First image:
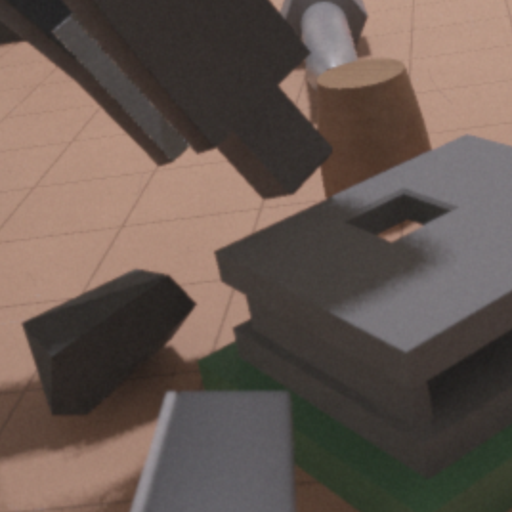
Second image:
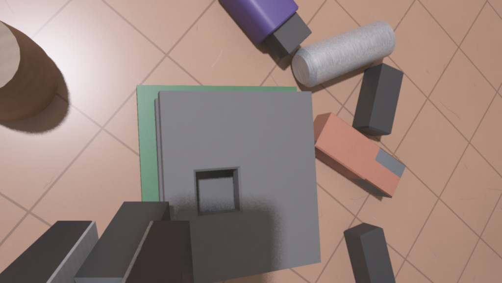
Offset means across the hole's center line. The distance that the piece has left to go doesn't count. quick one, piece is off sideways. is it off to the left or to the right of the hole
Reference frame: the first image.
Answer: to the left
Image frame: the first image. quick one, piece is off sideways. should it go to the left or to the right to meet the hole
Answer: to the right
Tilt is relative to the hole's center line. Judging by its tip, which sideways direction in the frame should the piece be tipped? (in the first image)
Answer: Left
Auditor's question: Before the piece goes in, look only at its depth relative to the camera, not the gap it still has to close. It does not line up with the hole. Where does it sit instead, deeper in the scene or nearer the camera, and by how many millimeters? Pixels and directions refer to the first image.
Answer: Deeper in the scene, 14.6 mm
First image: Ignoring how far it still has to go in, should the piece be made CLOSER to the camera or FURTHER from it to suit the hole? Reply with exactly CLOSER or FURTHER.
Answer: CLOSER
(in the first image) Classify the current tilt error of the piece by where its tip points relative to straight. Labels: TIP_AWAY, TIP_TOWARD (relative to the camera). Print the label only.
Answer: TIP_TOWARD
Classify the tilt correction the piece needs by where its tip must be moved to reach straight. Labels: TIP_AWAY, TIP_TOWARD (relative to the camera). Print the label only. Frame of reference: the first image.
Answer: TIP_AWAY
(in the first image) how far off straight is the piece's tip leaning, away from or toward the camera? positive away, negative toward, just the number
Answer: -5°
